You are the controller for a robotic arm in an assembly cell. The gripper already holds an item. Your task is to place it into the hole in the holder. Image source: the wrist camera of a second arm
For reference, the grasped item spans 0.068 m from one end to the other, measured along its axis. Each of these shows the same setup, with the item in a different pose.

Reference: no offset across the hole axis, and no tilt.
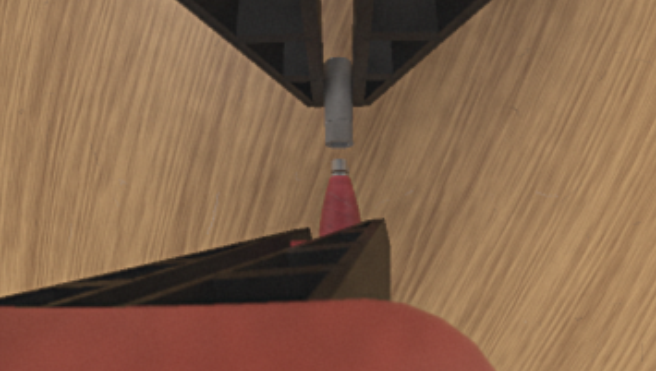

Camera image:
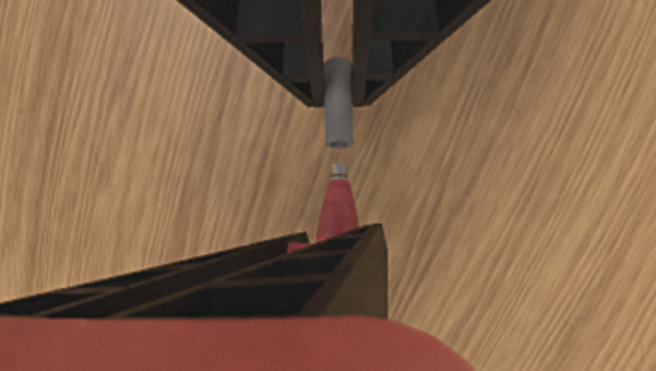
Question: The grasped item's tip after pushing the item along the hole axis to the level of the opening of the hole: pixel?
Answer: [339, 144]

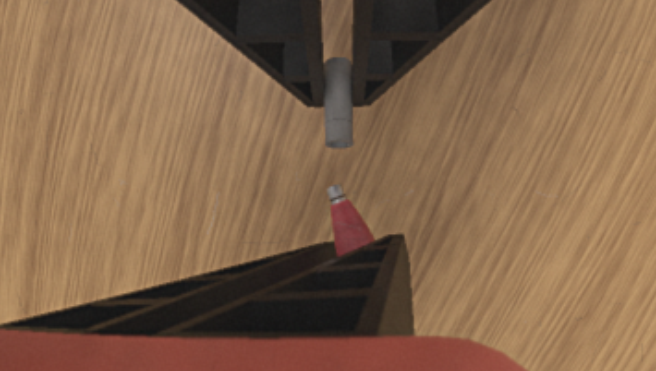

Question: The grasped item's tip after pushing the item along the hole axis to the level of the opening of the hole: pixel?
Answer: [333, 148]

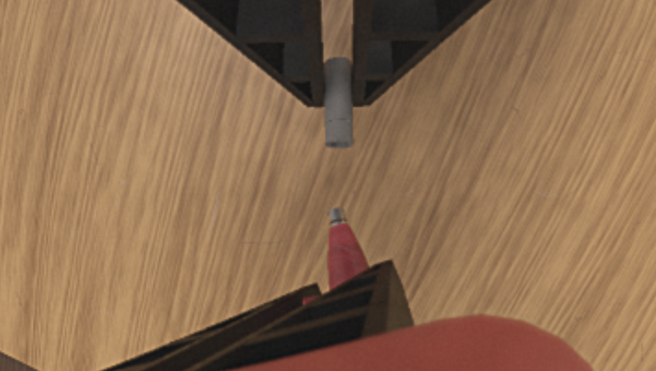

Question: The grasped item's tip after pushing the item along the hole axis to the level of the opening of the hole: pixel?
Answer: [334, 145]
